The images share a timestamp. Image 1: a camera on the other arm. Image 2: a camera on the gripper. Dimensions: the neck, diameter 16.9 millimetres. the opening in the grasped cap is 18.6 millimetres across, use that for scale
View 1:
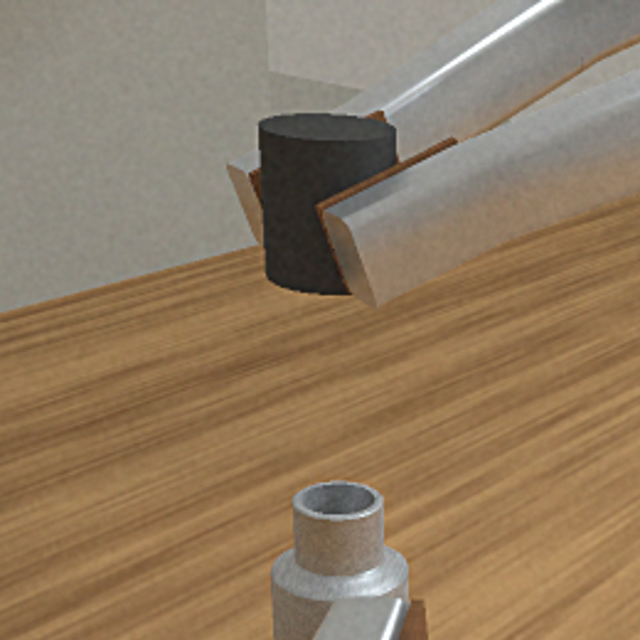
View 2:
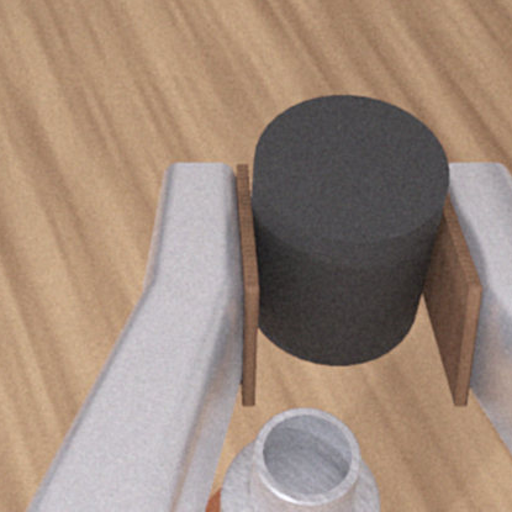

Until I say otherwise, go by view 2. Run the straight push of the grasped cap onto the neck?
Yes. It's lined up and straight, so slide it straight on.
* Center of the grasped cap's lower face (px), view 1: [332, 276]
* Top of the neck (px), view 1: [337, 499]
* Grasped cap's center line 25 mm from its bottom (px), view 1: [327, 130]
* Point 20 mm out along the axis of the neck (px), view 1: [334, 400]
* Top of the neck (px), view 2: [307, 453]
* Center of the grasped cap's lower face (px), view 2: [331, 293]
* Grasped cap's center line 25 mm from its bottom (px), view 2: [350, 168]
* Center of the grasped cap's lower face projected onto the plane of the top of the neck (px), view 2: [307, 455]
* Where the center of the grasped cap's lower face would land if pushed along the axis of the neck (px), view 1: [339, 498]
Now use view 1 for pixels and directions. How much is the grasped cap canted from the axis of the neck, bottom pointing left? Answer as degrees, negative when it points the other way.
0
